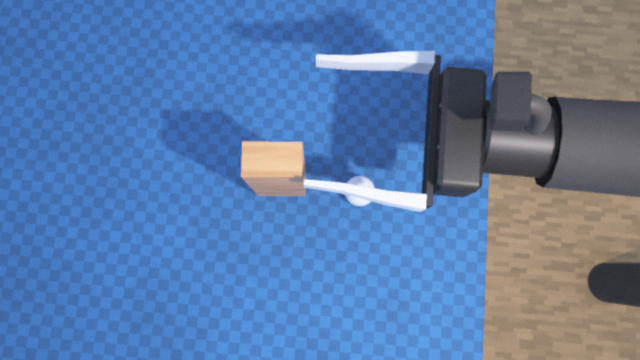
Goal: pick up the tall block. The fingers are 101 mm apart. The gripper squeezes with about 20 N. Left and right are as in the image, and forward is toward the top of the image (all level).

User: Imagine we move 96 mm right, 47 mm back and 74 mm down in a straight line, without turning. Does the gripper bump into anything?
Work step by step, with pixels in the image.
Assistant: Path of the gripper's tip: (310, 121) to (411, 189)
Height above the table: 128 mm to 55 mm
Nothing is in the way.
Answer: No.
